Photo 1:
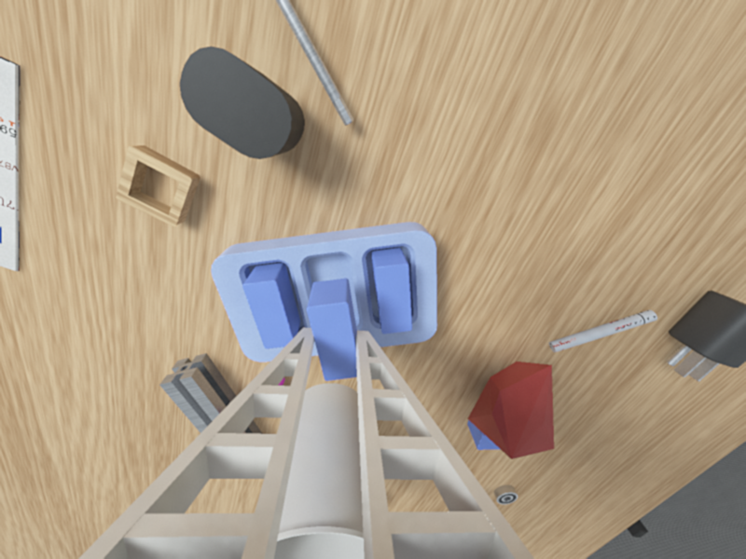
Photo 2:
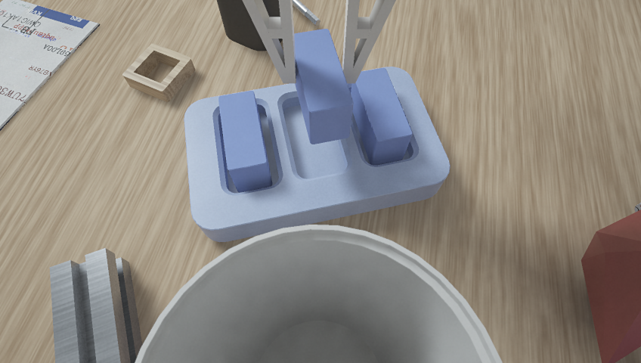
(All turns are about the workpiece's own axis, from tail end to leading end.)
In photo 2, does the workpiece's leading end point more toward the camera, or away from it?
Away
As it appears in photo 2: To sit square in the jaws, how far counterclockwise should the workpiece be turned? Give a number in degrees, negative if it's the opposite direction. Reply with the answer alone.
-12.8
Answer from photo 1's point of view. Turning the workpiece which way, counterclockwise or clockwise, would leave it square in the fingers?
Clockwise
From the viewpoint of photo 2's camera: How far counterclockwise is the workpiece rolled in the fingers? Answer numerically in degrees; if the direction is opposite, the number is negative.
12.8
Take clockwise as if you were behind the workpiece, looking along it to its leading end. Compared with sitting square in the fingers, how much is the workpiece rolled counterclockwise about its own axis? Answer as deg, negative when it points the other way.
12.8
